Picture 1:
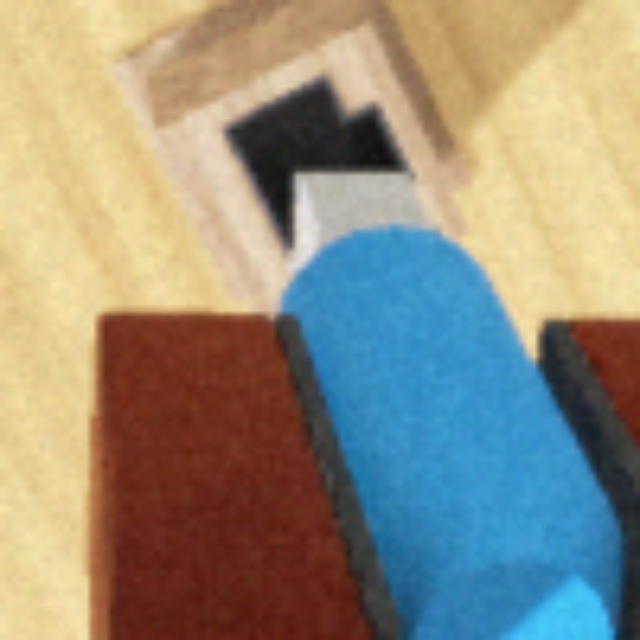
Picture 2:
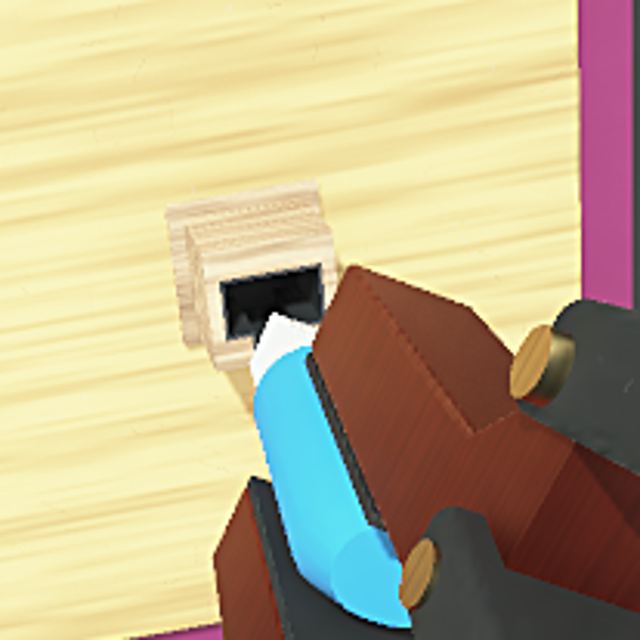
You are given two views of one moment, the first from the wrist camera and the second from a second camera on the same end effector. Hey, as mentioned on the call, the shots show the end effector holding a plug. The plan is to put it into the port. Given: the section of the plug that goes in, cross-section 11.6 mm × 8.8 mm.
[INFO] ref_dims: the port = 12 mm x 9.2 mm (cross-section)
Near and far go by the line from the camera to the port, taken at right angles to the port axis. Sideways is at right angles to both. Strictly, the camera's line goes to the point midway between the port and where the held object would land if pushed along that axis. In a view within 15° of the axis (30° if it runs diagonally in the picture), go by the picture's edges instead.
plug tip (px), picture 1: (344, 261)
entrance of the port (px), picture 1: (314, 182)
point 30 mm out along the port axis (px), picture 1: (365, 317)
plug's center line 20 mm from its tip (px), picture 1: (395, 390)
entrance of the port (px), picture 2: (273, 302)
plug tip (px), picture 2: (307, 354)
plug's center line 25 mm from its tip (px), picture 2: (343, 444)
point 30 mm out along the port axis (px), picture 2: (329, 390)
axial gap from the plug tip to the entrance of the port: 19 mm
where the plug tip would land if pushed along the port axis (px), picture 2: (273, 302)
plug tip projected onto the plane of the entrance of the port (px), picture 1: (314, 181)
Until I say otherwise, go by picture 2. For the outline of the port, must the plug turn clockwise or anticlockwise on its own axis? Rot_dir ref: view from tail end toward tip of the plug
anticlockwise
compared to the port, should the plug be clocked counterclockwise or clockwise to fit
counterclockwise
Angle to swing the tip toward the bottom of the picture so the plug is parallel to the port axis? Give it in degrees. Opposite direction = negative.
+0.6
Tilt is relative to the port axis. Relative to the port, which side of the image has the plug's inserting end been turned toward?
Right
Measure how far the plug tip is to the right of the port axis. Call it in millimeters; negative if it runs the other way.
0
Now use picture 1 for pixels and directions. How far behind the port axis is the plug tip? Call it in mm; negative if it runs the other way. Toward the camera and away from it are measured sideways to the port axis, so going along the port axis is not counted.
0
